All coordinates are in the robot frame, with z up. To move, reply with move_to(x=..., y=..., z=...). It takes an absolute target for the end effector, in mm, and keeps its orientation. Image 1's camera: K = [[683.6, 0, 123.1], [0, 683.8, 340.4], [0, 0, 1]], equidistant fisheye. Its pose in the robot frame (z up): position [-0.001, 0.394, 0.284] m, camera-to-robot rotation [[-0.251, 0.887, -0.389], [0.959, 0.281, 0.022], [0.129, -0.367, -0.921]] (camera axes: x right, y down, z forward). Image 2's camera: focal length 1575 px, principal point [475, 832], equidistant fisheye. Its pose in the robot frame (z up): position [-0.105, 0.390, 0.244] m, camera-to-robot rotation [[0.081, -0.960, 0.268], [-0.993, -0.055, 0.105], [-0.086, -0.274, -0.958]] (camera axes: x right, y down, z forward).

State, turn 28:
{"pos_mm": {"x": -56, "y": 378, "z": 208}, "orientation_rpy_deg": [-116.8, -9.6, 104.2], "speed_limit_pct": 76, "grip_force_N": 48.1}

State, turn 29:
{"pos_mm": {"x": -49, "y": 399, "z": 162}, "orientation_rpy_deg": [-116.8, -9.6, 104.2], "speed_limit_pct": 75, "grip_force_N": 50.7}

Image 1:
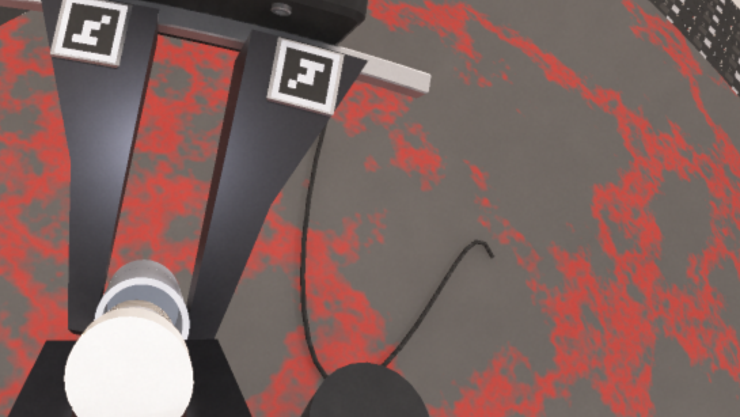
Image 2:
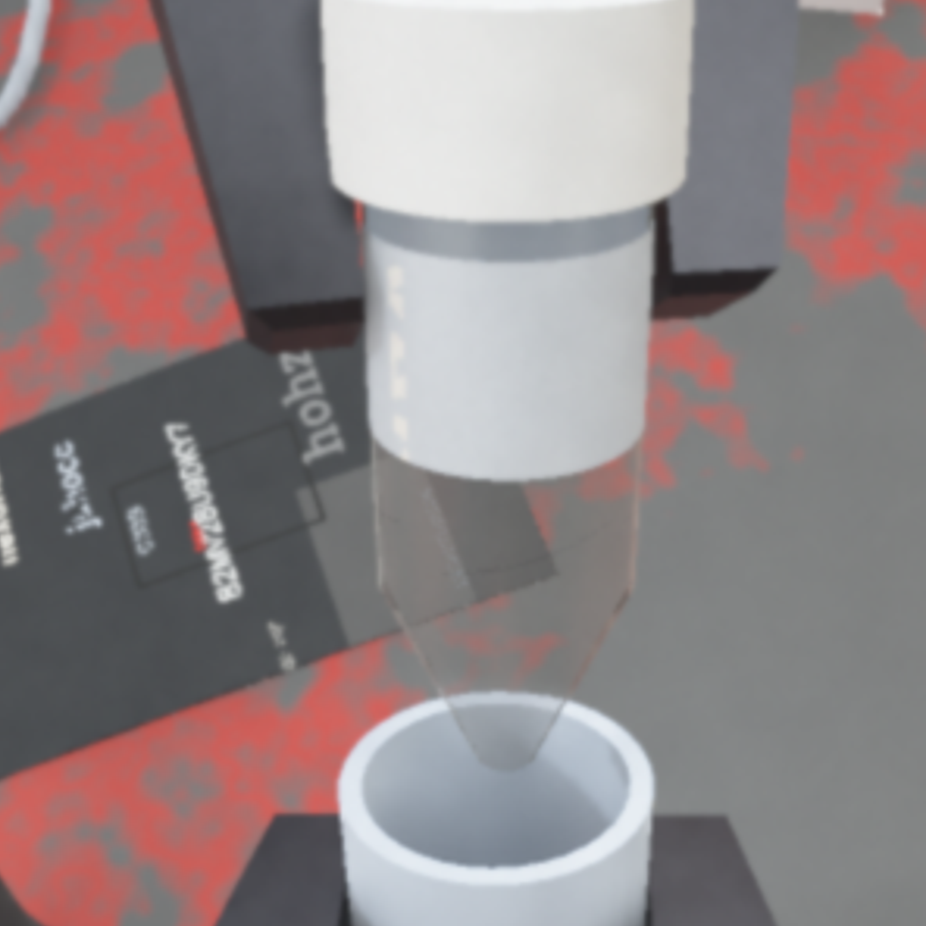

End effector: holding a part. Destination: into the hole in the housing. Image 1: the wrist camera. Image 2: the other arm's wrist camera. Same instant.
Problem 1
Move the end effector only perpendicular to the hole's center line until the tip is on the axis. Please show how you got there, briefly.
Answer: Now at {"x": -49, "y": 399, "z": 162}
Move by {"x": -1, "y": 1, "z": 0}
x: -49 - 1 = -50
y: 399 + 1 = 400
z: 162 + 0 = 162
So: move_to(x=-50, y=400, z=162)

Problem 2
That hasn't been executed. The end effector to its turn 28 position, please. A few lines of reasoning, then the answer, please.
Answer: Now at {"x": -49, "y": 399, "z": 162}
Move by {"x": -7, "y": -21, "z": 46}
x: -49 - 7 = -56
y: 399 - 21 = 378
z: 162 + 46 = 208
So: move_to(x=-56, y=378, z=208)
